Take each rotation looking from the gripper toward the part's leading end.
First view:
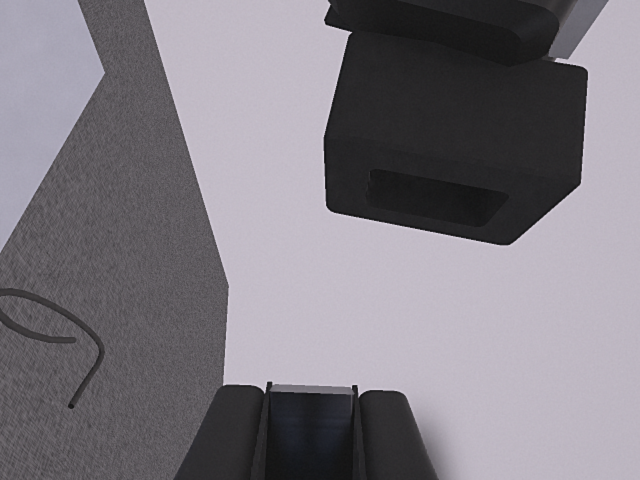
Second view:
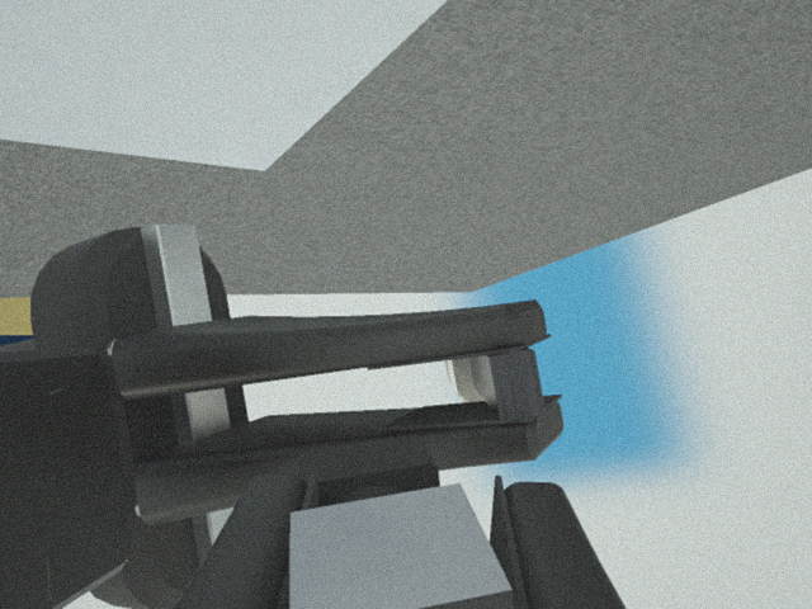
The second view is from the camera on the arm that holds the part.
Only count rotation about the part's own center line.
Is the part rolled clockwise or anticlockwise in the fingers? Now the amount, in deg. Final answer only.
Anticlockwise, 7.7 deg
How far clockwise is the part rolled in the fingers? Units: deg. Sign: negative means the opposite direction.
-7.7
